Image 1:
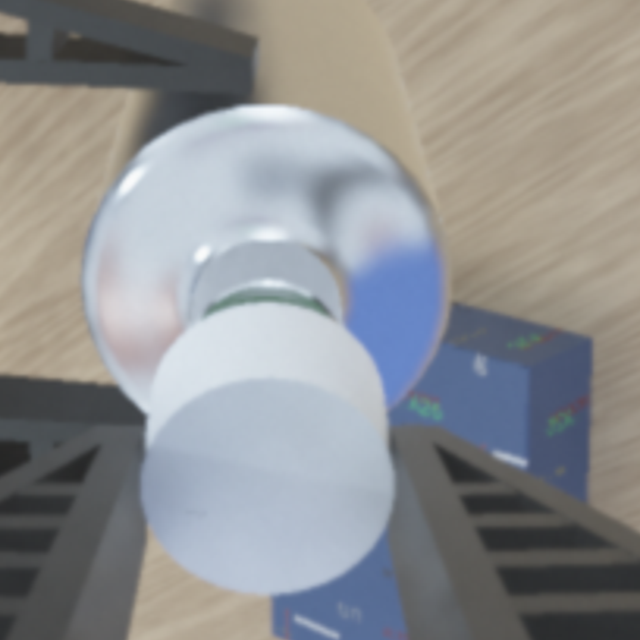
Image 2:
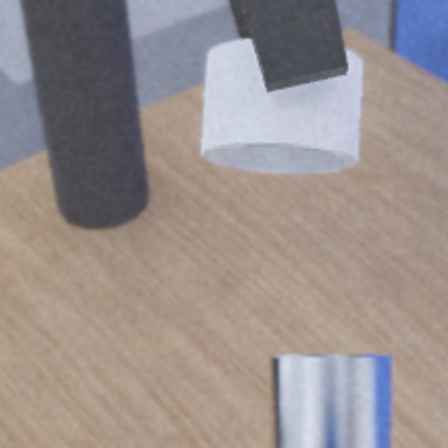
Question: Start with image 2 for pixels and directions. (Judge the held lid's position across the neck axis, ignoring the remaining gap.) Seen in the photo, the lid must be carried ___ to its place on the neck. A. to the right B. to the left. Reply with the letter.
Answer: A
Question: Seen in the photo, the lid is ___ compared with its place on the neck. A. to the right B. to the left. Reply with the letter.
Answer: B
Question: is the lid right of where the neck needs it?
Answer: no
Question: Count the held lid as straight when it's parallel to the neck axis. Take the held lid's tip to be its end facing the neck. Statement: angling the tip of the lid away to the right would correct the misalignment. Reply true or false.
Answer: true
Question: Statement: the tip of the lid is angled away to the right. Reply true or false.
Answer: false
